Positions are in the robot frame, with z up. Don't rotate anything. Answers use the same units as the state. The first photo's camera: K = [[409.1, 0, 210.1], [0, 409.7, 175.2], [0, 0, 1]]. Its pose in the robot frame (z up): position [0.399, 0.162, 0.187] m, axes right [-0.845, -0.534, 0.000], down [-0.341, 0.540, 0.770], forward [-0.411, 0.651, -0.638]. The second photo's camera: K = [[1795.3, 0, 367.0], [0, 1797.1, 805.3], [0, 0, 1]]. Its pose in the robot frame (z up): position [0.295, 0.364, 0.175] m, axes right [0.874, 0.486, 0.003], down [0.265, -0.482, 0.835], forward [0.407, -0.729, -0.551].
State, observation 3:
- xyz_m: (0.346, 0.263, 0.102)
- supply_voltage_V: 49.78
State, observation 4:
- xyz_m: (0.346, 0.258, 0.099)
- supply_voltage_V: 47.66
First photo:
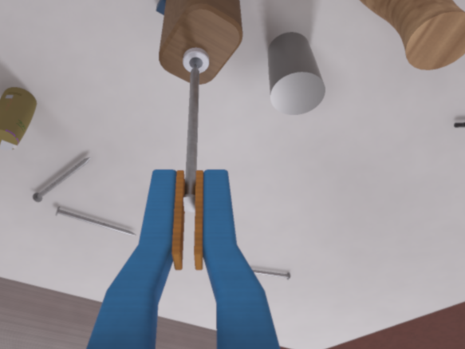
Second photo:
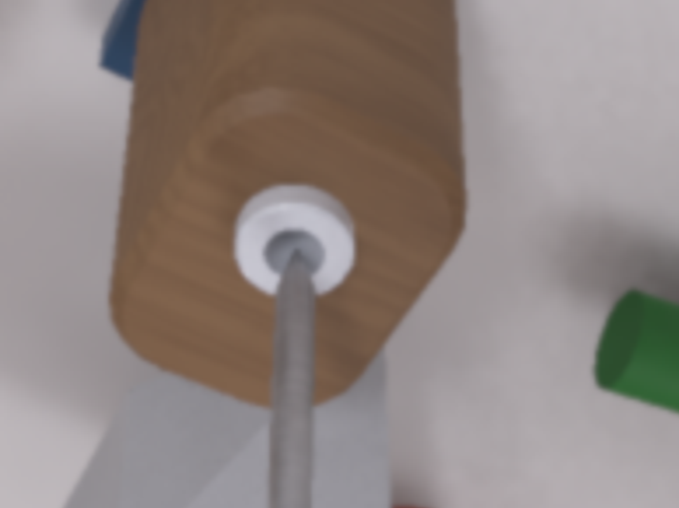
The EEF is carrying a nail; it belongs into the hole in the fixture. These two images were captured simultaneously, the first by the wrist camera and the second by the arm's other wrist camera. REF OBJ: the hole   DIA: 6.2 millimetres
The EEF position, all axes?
(0.346, 0.258, 0.099)
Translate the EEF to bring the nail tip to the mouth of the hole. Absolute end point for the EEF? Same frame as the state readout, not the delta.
(0.346, 0.257, 0.099)
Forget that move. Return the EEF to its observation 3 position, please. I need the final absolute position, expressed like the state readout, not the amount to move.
(0.346, 0.263, 0.102)
